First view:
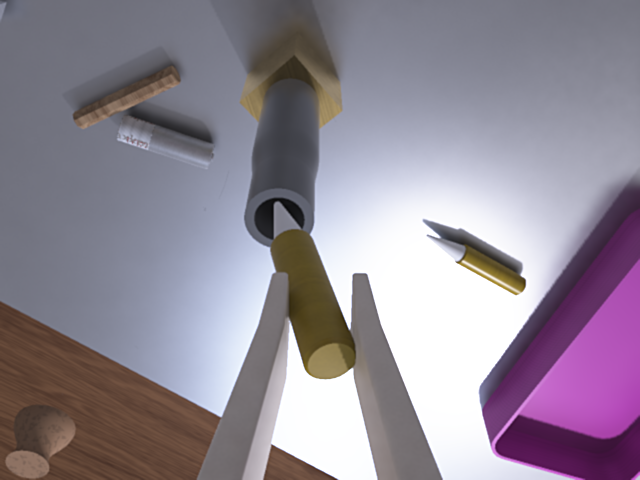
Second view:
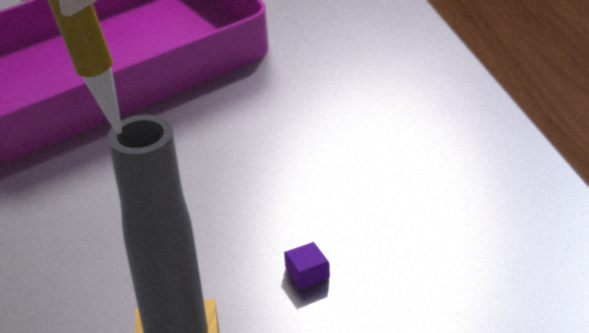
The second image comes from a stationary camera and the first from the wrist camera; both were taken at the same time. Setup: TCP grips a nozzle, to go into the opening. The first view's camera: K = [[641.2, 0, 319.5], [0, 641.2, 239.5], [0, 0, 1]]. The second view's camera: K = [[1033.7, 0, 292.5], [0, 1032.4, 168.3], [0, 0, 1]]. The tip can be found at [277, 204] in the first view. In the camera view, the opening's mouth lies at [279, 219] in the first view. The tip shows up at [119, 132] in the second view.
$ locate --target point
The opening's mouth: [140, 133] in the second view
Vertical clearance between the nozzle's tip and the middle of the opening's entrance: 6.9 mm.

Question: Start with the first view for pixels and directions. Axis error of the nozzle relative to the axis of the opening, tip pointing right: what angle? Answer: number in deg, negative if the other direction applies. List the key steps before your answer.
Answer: Tip at [277, 204]
50 mm back along its center line: [310, 299]
If it were straight, that would be at [266, 302]
The difference has a component of 43.3 px right
At about 3.94 px/mm, that's 43.3 / 3.94 = 11.0 mm
Its tail end leans asin(11.0 / 50) = 13° that way, so its tip points left
So: -13

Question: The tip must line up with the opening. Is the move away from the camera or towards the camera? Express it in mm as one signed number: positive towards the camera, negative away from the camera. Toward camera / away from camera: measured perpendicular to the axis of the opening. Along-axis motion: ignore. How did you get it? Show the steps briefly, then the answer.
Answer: The first view: tip at [277, 204], opening at [279, 219]
The second view: tip at [119, 132], opening at [140, 133]
Let g be the gap along the axis, d the offset away from the first view's camera, and s the offset to the right in the first view
s ≈ -1.1 mm
In the first view it looks -4.7 mm out along the axis: 0.51 g + 0.86 d = -4.7
In the second view it looks 1.8 mm out along the axis: 0.82 g + 0.34 d + 0.47 s = 1.8
Solving: g = 6.8 mm, d = -9.5 mm
So: -9.5

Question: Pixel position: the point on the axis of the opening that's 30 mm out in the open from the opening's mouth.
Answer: [273, 271]

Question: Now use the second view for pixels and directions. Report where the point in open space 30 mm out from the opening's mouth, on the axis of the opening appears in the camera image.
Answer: [127, 63]

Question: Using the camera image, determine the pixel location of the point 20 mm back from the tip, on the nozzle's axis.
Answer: [100, 82]

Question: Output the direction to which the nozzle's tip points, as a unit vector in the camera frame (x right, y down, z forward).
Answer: [0.23, 0.83, 0.50]

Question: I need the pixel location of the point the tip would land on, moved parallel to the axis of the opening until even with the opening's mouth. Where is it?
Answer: [122, 147]

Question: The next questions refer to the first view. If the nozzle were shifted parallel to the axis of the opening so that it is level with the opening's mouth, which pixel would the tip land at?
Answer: [278, 194]

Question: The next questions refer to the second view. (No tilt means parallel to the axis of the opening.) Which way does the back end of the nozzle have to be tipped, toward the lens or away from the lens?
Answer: Toward the lens

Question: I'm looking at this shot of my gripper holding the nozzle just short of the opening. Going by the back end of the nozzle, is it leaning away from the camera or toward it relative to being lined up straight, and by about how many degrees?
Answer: Away from the camera, 10°

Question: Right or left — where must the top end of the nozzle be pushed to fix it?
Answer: It must be pushed to the right.
